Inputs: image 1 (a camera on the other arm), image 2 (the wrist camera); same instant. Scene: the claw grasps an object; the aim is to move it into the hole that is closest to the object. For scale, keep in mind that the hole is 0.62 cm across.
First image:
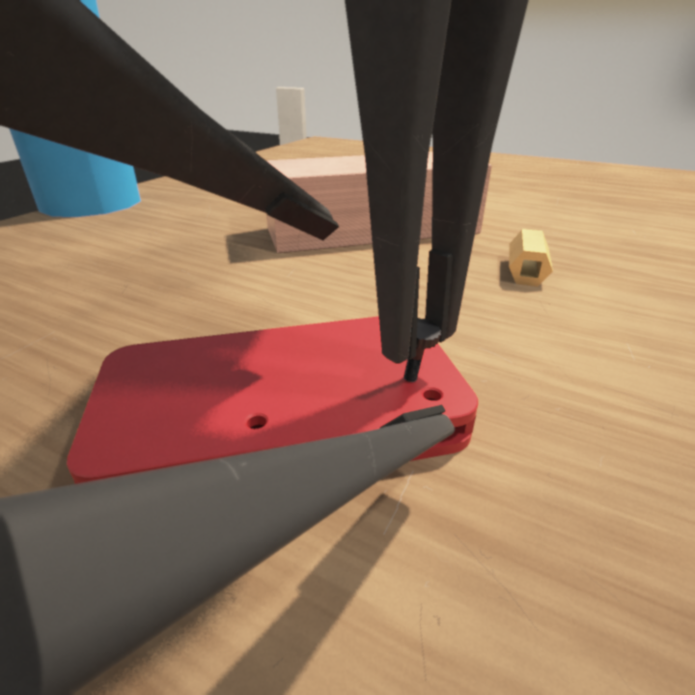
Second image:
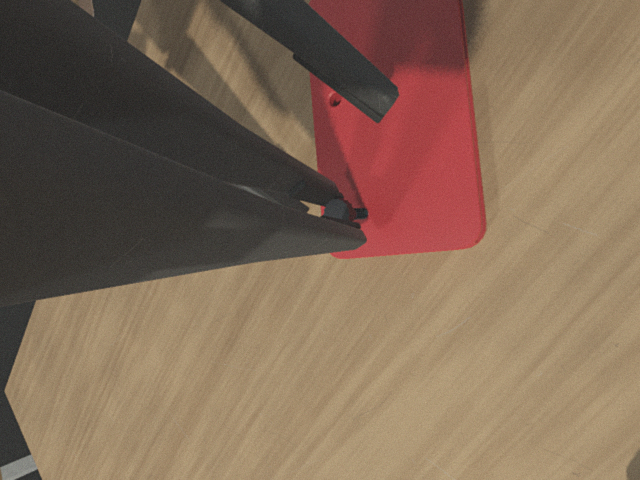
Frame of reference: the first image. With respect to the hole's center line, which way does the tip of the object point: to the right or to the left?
Left
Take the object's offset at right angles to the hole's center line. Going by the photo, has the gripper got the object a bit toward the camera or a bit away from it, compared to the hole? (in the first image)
A bit away from the camera, 6.6 mm.
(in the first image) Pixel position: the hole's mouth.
(432, 393)
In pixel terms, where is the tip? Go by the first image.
(410, 377)
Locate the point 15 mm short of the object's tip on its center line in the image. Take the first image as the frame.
(418, 343)
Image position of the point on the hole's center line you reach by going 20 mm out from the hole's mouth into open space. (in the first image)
(439, 342)
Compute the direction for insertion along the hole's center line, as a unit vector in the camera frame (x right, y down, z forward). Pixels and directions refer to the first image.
[0.00, 0.84, 0.55]
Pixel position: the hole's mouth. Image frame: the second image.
(345, 226)
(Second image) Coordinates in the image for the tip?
(363, 213)
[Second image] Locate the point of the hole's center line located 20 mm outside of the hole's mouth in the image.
(322, 224)
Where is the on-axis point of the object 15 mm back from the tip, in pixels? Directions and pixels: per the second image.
(344, 214)
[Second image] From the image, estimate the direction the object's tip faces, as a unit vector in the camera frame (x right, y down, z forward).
[0.59, -0.08, 0.80]
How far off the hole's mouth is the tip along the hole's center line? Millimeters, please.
0.4 mm
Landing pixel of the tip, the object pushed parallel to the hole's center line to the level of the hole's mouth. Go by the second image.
(364, 213)
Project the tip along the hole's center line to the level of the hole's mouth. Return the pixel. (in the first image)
(410, 378)
